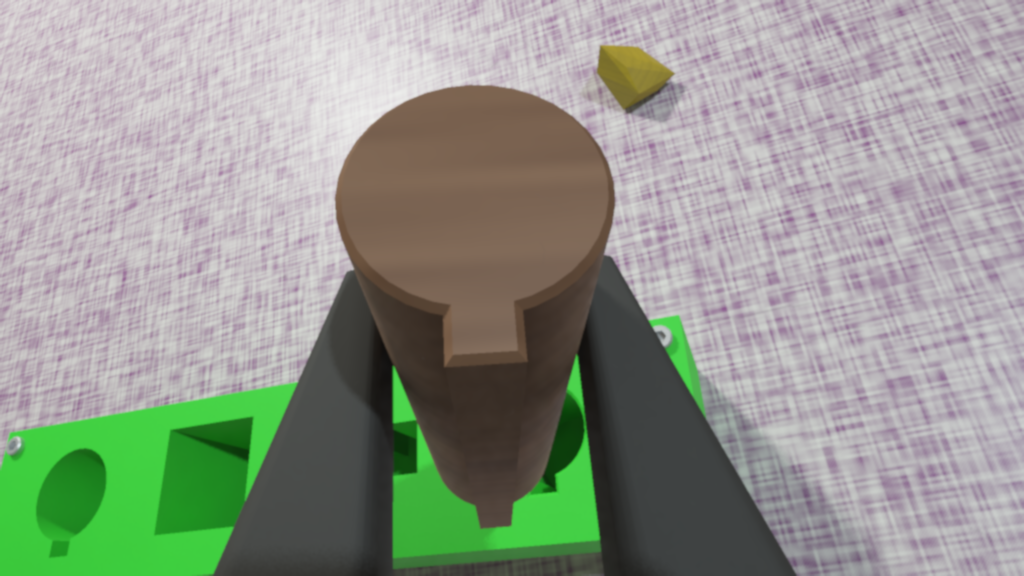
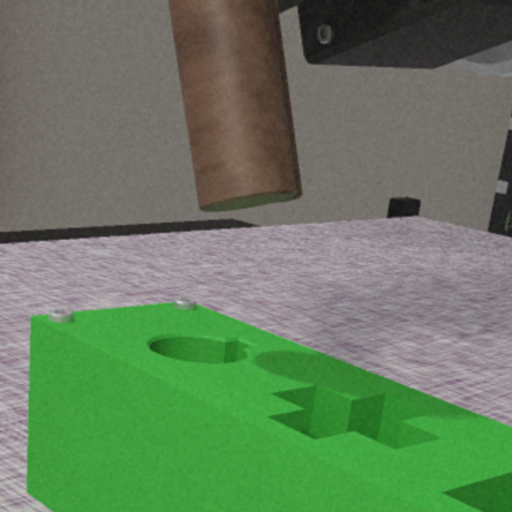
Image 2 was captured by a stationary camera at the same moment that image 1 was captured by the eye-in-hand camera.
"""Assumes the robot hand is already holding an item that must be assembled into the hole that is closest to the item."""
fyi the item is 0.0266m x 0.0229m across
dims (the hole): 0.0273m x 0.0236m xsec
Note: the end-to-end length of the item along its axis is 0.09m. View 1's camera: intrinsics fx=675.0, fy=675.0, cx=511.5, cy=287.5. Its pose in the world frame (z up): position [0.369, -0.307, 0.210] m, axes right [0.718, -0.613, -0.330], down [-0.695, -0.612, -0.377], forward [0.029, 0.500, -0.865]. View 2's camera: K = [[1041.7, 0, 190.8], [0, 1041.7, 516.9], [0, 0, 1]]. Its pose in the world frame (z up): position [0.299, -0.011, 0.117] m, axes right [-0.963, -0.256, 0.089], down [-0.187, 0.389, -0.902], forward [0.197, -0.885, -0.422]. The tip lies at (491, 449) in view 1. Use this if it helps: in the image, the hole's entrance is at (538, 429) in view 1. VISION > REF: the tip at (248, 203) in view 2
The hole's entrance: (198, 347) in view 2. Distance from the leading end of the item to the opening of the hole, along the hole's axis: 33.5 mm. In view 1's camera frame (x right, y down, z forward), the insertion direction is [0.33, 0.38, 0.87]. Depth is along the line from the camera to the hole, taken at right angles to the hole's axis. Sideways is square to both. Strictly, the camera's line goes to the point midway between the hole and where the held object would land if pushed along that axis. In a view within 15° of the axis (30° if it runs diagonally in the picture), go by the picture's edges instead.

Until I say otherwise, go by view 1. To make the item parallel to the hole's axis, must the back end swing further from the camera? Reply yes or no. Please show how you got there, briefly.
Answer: Tip at (491, 449)
50 mm back along its center line: (485, 361)
If it were straight, that would be at (360, 386)
The difference has a component of 83.5 px nearer to the camera
At about 6.32 px/mm, that's 83.5 / 6.32 = 13.2 mm
Its back end leans asin(13.2 / 50) = 15° that way, so its tip points further from the camera
=> yes

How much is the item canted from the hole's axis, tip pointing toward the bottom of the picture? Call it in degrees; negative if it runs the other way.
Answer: 13

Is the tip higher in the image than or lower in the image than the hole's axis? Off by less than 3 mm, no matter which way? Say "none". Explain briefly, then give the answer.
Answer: Tip at (491, 449), hole at (538, 429)
Gap along the axis ≈ 33.5 mm
Pushed straight in, it lands at (540, 472)
Its miss has a component of 36.4 px toward the bottom of the picture
Scale that way ≈ 4.12 px/mm
Offset = 36.4 / 4.12 = 8.8 mm
=> lower

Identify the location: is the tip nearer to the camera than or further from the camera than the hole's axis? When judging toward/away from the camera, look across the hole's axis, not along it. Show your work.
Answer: View 1: tip at (491, 449), hole at (538, 429)
View 2: tip at (248, 203), hole at (198, 347)
Let g be the gap along the axis, d the offset away from view 1's camera, and s the offset downward in view 1
s ≈ 8.8 mm
In view 1 it looks 5.8 mm out along the axis: 0.35 g + 0.93 d - 0.07 s = 5.8
In view 2 it looks 34.0 mm out along the axis: 0.96 g - 0.27 d + 0.03 s = 34.0
Solving: g = 33.5 mm, d = -5.7 mm
=> nearer

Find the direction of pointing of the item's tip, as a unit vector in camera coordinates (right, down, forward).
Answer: [-0.01, 0.45, 0.89]

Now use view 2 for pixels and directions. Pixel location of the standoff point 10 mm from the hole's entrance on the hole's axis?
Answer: (202, 306)

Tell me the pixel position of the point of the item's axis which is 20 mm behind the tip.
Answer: (235, 113)

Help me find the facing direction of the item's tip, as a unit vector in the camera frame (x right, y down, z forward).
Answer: [0.15, 0.97, 0.18]

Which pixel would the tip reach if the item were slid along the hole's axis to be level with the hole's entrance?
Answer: (232, 343)

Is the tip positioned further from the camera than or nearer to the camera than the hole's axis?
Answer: further

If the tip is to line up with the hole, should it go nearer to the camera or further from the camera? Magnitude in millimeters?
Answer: nearer, 6.7 mm
